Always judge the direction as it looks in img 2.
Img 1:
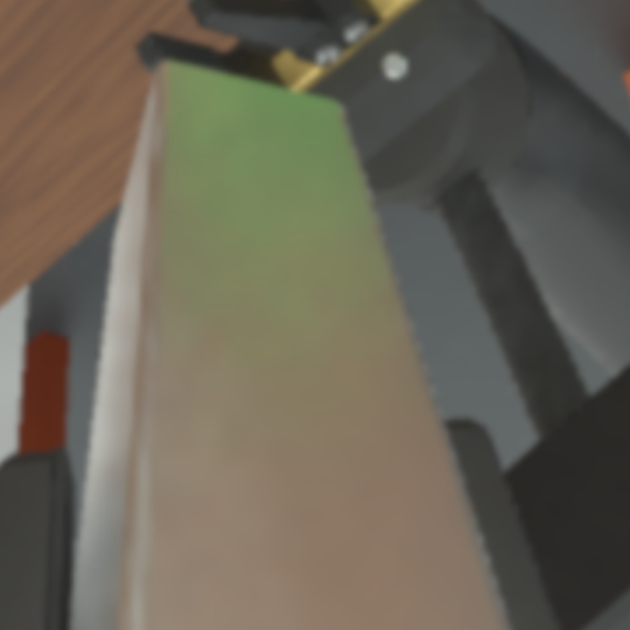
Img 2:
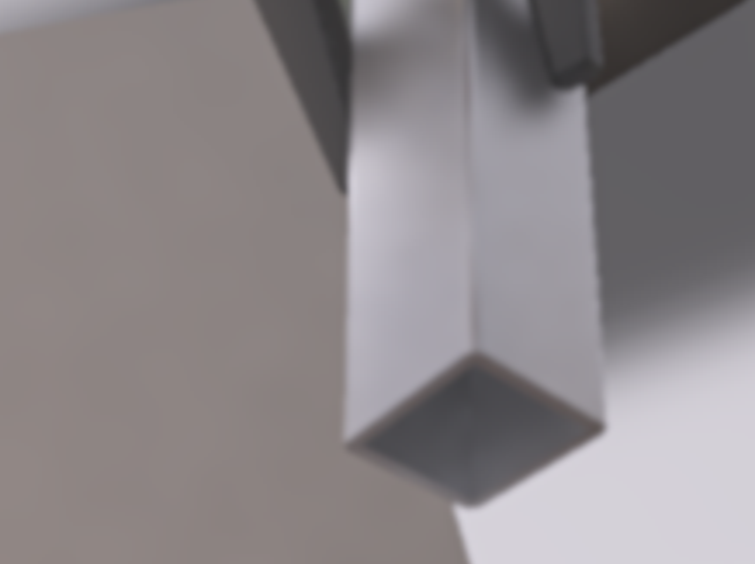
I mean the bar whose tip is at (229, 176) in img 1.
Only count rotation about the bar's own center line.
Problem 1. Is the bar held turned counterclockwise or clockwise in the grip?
counterclockwise
